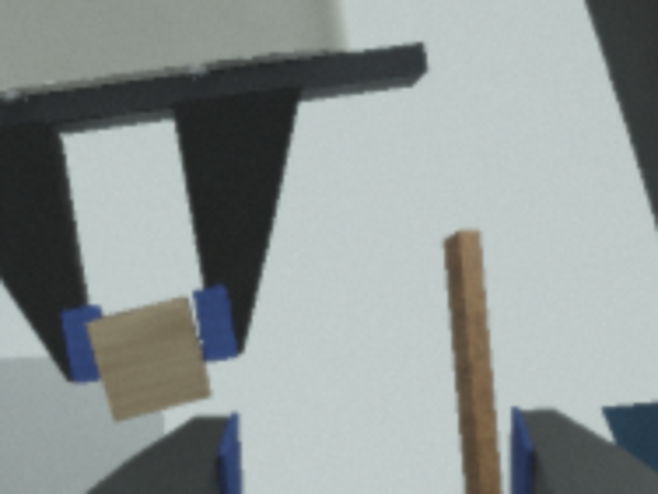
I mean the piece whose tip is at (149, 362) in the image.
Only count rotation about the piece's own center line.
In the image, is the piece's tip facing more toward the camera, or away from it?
Toward
